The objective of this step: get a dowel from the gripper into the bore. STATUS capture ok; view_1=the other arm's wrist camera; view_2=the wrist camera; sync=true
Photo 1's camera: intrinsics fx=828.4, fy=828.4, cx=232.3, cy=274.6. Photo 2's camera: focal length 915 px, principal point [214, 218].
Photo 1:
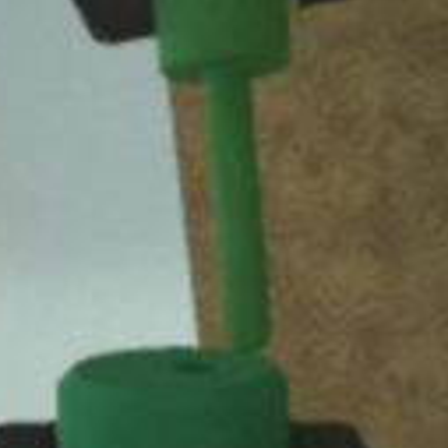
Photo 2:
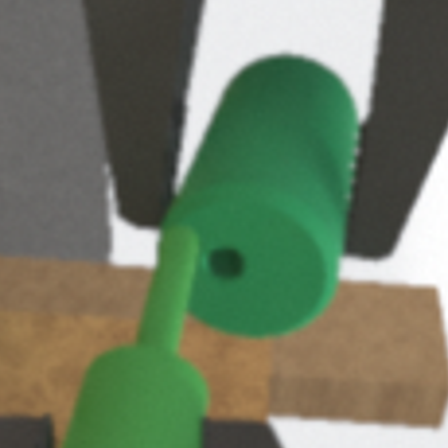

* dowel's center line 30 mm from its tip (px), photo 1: [228, 96]
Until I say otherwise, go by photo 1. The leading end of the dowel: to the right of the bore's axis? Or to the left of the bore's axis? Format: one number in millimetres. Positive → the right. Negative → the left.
+6
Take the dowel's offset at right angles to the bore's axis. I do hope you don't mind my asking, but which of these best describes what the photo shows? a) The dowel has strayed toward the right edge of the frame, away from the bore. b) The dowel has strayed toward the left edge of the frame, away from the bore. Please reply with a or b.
a
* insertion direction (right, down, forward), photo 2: [0.19, -0.51, 0.84]
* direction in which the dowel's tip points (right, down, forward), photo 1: [0.08, 1.00, 0.05]
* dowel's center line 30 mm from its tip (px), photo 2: [150, 372]
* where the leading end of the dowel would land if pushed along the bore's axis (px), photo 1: [249, 378]
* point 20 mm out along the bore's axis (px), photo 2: [199, 344]
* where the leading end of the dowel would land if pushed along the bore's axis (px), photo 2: [186, 222]
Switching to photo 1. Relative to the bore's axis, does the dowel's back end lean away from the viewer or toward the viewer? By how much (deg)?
away, 2.8°
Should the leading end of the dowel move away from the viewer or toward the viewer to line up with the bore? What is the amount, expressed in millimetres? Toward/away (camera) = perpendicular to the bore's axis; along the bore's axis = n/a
away, 7 mm
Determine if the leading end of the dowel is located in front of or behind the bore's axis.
in front
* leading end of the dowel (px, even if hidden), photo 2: [182, 233]
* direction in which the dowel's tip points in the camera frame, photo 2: [0.11, -0.56, 0.82]
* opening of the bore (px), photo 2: [224, 264]
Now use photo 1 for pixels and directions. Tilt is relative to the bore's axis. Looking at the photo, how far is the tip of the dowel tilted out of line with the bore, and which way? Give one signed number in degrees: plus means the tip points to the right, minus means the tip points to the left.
4.7°
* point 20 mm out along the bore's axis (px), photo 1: [198, 207]
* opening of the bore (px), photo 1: [198, 366]
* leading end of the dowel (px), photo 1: [249, 353]
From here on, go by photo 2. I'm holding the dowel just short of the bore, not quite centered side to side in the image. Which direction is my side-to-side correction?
Rightward.
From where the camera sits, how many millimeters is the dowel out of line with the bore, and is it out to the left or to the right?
8 mm, to the left
